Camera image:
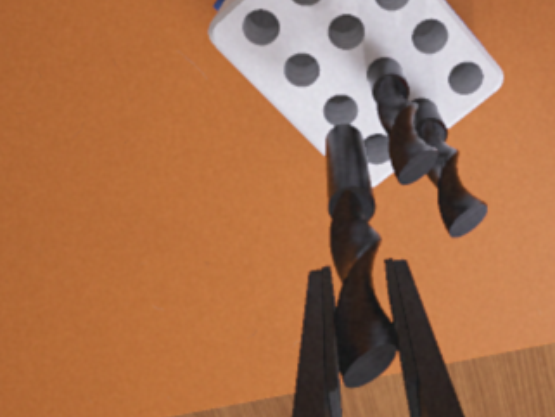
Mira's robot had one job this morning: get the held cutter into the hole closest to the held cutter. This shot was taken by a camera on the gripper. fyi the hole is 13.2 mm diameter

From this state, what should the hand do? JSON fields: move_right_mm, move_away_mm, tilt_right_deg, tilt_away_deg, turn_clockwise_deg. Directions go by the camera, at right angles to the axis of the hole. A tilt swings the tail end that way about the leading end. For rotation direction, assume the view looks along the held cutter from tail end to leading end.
{"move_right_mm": 0.0, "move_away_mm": 0.0, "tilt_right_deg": 0, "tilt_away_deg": 0, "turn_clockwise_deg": 0}
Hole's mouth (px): (340,110)
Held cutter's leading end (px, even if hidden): (344,139)
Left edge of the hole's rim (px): (322,113)
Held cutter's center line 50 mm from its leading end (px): (353,223)
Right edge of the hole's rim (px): (358,108)
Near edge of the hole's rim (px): (338,94)
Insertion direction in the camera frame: [-0.04, -0.33, 0.94]
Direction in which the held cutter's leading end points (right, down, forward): [-0.04, -0.33, 0.94]
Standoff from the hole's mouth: 25.6 mm
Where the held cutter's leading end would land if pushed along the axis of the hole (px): (340,110)
